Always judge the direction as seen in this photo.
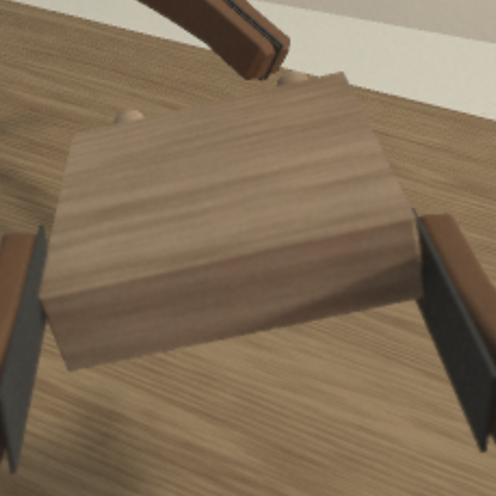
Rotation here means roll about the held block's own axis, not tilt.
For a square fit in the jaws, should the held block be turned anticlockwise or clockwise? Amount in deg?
Clockwise, 12°
